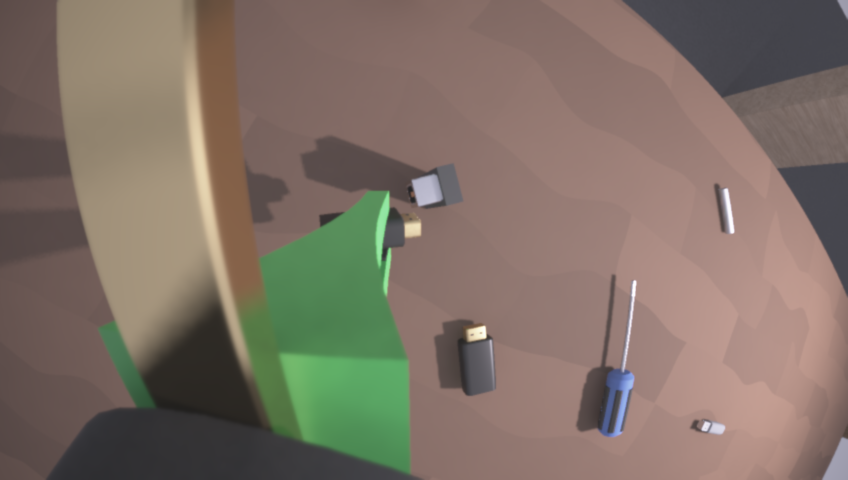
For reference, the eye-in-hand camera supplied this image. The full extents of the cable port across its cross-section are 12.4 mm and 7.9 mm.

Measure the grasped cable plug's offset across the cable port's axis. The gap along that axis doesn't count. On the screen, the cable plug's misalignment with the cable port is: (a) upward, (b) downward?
(b) downward
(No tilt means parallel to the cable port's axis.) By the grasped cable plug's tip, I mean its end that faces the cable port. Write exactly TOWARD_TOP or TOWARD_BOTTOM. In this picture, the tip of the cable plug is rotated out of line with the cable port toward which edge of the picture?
TOWARD_BOTTOM
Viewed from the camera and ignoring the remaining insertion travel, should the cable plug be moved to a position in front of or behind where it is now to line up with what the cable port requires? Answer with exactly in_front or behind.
behind
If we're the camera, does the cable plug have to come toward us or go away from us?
away from us
